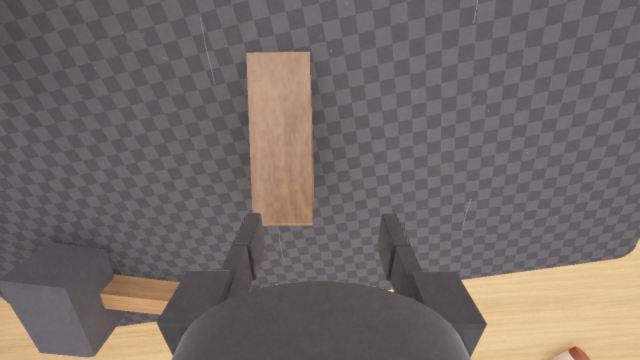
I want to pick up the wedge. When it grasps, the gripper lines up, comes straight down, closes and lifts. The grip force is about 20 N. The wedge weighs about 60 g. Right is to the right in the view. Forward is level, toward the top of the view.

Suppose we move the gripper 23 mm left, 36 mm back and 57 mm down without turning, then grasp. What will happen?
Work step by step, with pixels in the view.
Open fingertips: (254, 219) and (331, 220)
Their height above the table: 16 mm
Way in: clear.
Between the pads: nothing. They close 6 mm to the side of it.
Answer: The fingers miss it, and close on air.

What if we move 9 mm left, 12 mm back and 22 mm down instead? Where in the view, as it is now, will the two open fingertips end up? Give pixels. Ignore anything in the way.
(259, 223) and (356, 223)

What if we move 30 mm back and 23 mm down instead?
(275, 243) and (367, 243)

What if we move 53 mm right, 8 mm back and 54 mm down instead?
(351, 191) and (435, 191)

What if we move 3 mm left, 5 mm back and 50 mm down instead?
(273, 192) and (359, 192)

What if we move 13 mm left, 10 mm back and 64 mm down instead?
(264, 187) and (344, 188)

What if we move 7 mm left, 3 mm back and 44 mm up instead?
(225, 309) and (383, 310)

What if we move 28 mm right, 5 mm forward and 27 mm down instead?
(317, 196) and (416, 196)

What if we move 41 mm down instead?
(275, 191) and (367, 192)
